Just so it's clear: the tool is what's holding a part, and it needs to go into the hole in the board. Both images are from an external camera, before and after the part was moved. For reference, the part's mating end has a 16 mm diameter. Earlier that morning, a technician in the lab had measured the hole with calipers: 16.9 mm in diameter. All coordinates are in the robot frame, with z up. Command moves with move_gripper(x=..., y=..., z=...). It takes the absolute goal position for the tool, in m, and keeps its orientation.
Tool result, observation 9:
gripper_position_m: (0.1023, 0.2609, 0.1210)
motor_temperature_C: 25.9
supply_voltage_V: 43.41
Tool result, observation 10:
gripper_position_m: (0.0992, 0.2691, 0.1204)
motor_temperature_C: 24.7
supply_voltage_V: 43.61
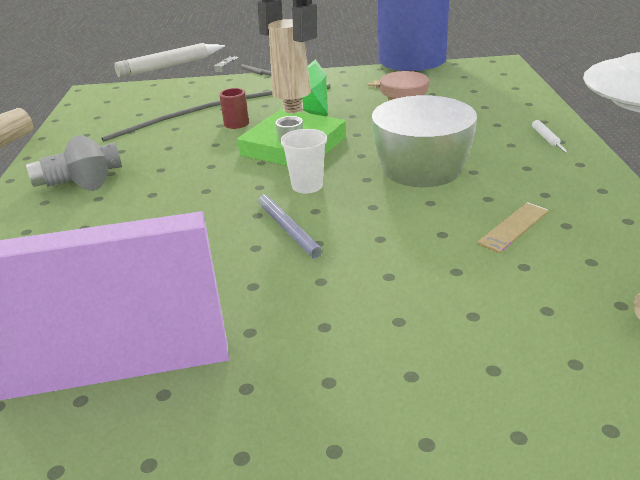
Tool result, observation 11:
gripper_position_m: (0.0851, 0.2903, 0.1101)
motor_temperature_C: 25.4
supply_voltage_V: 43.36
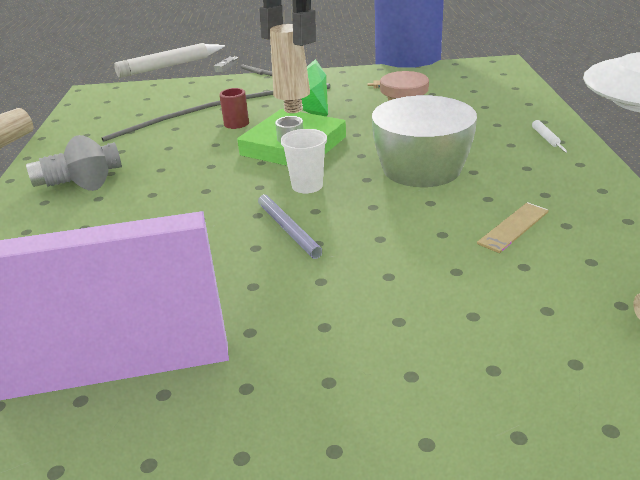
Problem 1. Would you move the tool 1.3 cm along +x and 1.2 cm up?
move_gripper(x=0.0981, y=0.2903, z=0.1221)

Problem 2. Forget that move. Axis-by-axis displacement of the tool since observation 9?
(-0.0172, 0.0294, -0.0109)

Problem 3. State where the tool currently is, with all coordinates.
(0.0851, 0.2903, 0.1101)
